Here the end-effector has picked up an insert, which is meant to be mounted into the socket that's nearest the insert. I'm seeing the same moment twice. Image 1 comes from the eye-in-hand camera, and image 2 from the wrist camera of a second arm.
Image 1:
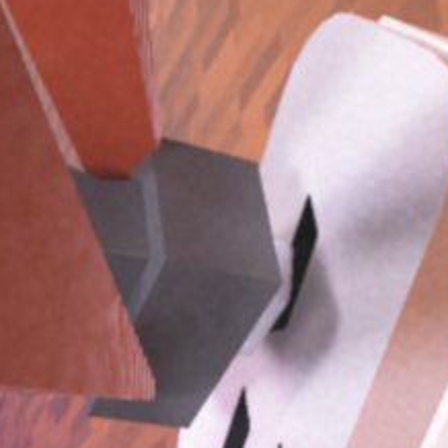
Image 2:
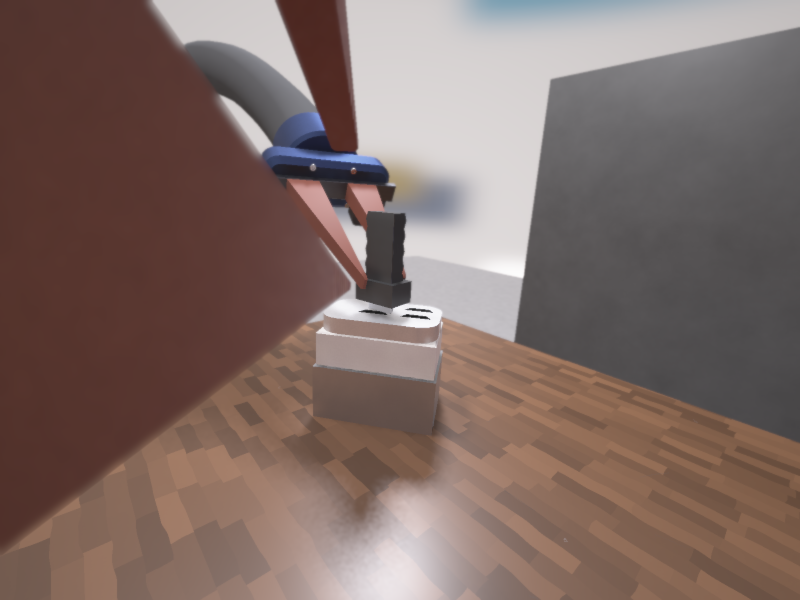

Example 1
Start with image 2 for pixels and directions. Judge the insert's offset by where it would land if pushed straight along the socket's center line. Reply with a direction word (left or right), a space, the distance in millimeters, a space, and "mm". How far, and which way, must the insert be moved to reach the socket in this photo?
left 5 mm
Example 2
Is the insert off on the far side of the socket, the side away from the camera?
No
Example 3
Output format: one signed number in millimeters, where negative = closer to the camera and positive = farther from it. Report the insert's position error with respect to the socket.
-1
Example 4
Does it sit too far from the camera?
No.
